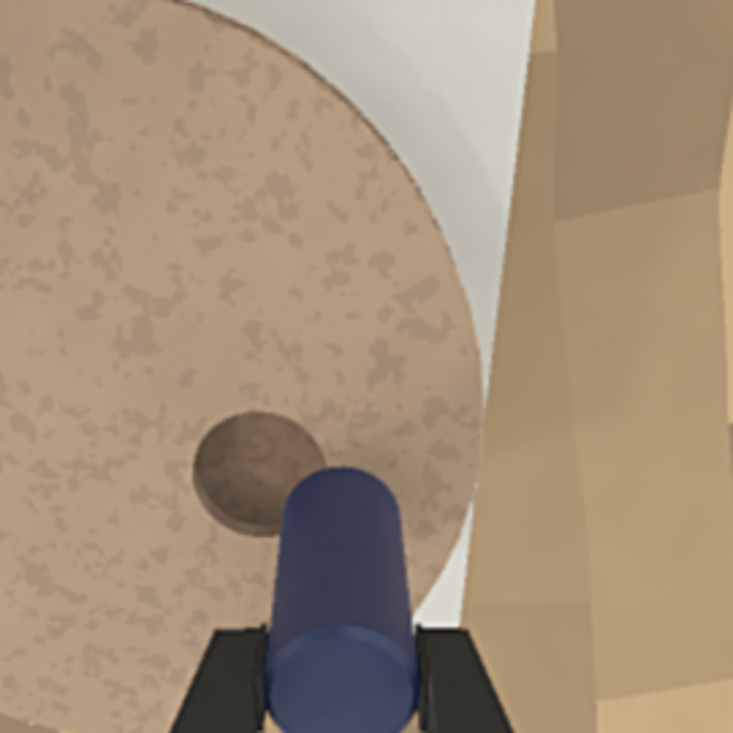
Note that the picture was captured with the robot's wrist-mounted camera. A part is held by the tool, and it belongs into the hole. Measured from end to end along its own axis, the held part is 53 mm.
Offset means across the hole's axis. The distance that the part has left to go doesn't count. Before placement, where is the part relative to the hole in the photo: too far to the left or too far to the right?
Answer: It's too far to the right.
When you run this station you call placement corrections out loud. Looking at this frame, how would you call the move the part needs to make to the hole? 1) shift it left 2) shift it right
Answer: 1
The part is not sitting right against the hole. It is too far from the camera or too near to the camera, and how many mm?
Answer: Too far from the camera, by 5 mm.
